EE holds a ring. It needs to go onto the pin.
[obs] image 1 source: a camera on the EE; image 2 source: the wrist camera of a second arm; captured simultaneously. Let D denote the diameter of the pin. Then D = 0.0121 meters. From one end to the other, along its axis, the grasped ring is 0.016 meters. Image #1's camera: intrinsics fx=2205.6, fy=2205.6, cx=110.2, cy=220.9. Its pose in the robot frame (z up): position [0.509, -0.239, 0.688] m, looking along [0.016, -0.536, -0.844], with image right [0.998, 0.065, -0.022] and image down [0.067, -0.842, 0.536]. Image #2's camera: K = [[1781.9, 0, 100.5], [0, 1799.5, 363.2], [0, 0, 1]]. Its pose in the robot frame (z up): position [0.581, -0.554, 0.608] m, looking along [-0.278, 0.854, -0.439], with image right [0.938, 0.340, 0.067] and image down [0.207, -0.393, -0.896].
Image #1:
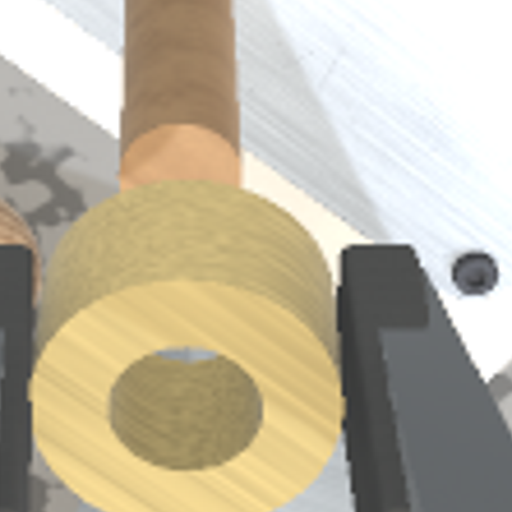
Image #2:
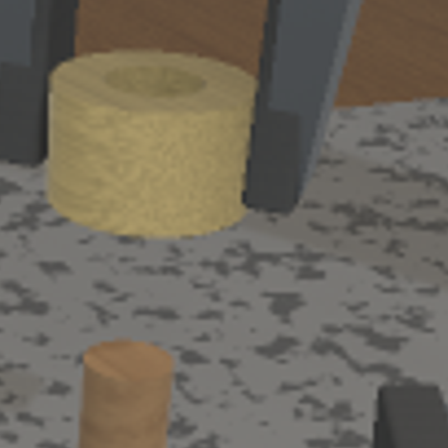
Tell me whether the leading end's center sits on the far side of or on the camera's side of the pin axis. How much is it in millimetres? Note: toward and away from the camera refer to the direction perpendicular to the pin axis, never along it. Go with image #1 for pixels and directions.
0.6 mm to the camera's side
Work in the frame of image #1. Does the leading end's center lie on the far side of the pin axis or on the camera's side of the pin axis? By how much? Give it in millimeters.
0.6 mm to the camera's side
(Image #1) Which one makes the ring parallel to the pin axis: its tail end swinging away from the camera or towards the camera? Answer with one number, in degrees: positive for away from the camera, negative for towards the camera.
-0.1
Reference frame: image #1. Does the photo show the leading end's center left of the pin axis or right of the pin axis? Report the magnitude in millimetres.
0.6 mm right
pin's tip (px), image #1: (180, 177)
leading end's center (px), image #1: (188, 302)
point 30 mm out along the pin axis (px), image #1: (182, 359)
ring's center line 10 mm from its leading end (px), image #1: (186, 369)
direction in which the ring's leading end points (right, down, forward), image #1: [0.04, -0.54, 0.84]
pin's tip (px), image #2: (128, 359)
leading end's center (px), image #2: (147, 200)
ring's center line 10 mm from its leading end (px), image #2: (151, 125)
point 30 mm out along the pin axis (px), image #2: (146, 143)
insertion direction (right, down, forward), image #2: [-0.07, 0.90, 0.44]
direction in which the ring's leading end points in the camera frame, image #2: [-0.04, 0.90, 0.44]
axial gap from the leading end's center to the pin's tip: 22.3 mm
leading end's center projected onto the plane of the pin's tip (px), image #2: (134, 358)
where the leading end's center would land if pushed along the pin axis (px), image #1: (186, 172)
